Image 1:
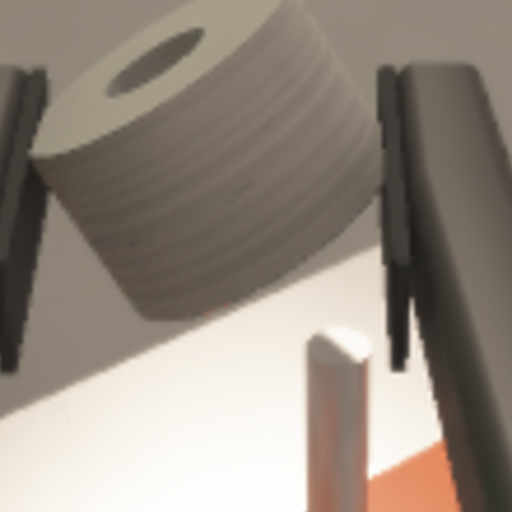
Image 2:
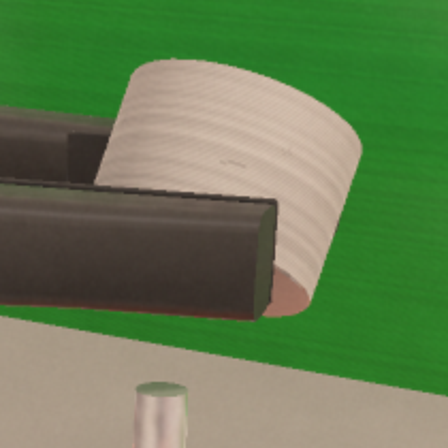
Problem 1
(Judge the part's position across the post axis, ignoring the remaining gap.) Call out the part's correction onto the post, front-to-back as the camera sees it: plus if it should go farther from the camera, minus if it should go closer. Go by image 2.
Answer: -6.8 mm

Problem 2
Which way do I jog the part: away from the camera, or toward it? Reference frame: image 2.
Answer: toward

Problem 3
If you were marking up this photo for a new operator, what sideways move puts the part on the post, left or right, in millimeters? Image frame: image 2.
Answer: Left, 3.1 mm

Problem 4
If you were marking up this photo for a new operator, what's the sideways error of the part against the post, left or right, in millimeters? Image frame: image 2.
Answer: Right, 3.1 mm

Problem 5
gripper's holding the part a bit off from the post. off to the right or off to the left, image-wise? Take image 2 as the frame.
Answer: to the right

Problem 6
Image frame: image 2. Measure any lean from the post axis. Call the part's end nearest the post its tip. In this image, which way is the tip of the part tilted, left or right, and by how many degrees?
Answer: Left, 16 degrees

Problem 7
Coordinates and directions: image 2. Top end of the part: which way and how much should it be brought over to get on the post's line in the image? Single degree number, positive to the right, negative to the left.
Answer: -16°

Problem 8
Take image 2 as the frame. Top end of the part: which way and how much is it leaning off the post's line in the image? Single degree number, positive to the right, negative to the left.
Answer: 16°

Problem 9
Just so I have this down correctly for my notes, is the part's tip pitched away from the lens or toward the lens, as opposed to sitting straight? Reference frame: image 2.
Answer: Toward
